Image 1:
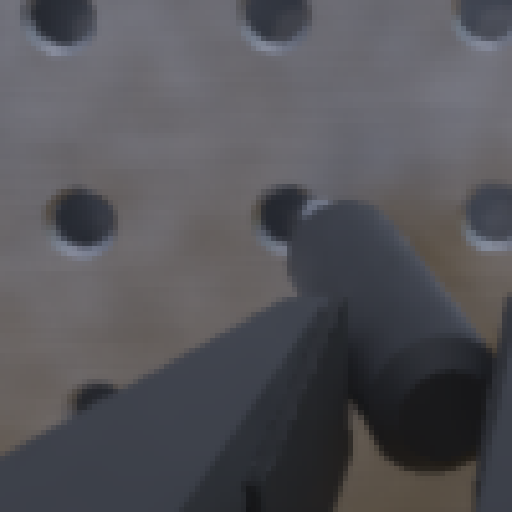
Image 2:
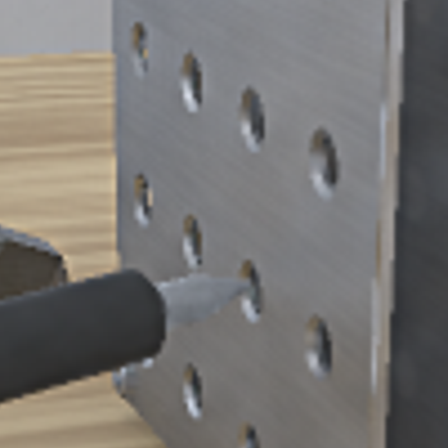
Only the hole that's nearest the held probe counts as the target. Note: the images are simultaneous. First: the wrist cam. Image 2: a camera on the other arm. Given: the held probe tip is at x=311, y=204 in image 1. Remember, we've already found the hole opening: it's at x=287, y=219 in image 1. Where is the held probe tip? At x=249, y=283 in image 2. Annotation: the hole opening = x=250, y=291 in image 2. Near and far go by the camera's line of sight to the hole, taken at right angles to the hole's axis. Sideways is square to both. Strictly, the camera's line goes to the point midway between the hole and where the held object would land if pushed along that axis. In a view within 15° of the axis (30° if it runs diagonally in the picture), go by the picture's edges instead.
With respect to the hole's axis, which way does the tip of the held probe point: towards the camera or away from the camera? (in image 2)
Away
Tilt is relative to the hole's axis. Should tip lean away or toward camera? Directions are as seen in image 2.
toward
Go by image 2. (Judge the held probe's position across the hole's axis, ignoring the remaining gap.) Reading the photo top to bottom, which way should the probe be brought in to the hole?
Toward the bottom
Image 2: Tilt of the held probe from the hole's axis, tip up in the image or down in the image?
Up
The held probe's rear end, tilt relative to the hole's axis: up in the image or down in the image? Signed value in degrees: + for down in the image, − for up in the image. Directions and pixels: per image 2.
7
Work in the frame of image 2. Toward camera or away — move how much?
3.4 mm away from the camera.
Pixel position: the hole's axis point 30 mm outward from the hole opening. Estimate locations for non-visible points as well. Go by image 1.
x=225, y=320
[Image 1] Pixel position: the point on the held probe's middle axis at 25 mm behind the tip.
x=358, y=279
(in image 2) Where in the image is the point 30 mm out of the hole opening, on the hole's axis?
x=23, y=317
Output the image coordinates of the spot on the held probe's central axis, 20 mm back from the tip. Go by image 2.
x=124, y=318
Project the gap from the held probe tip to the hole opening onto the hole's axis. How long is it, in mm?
1.3 mm
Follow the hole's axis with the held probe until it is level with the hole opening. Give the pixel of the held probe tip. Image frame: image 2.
x=258, y=282
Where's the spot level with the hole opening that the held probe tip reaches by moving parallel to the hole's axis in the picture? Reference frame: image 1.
x=313, y=200
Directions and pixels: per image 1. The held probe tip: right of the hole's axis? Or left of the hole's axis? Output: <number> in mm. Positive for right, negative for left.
1.3
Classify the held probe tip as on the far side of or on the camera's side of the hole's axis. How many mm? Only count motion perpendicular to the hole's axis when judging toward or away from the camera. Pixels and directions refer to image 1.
3.3 mm to the camera's side
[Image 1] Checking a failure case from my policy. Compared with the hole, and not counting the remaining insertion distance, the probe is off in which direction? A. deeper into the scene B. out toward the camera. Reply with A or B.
B
